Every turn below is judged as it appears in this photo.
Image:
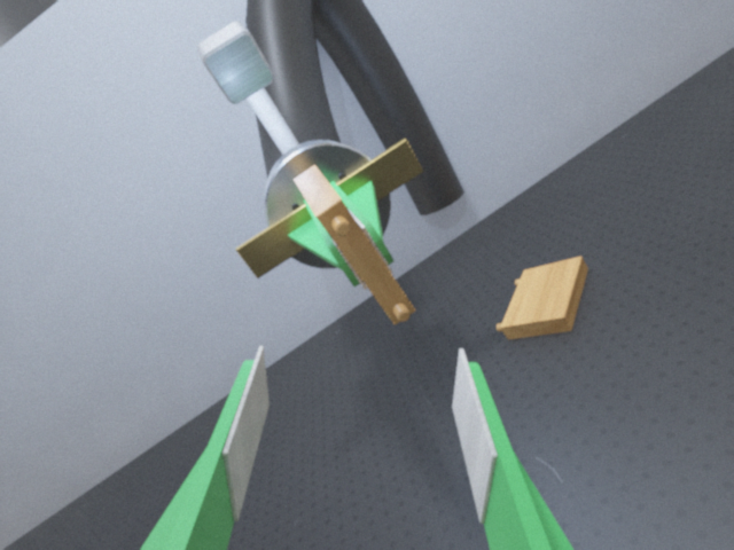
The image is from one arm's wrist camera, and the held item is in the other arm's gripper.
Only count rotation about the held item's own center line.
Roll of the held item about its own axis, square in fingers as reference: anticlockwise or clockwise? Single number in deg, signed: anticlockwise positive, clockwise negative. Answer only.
2
